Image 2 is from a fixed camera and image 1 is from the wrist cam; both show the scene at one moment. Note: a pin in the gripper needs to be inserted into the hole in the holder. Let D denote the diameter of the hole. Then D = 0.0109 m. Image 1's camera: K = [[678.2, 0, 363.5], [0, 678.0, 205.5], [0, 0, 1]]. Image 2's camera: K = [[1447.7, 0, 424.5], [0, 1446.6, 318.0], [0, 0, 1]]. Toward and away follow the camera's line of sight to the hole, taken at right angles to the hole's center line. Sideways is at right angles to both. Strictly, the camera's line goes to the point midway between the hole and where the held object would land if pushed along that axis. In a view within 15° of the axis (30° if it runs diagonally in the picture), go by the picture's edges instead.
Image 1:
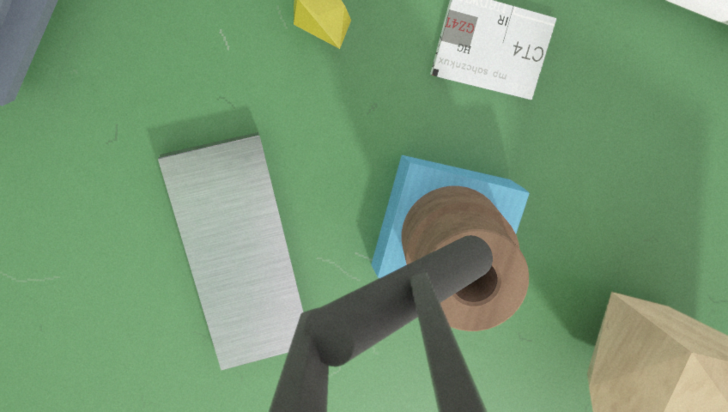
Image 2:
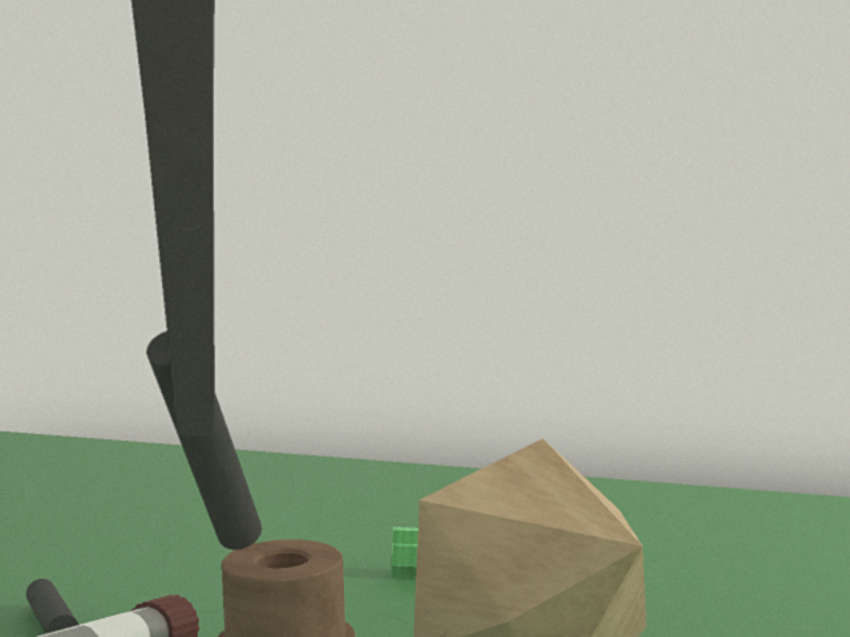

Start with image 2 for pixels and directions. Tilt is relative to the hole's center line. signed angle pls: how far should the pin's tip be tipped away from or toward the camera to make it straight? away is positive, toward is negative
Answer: -32°
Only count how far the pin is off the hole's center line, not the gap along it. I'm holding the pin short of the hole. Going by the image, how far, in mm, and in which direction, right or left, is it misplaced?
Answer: 8.7 mm, left
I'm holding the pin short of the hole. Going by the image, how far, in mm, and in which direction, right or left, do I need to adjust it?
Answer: 8.7 mm, right
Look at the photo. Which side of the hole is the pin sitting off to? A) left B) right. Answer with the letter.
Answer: A
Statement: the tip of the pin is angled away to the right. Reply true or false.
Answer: true
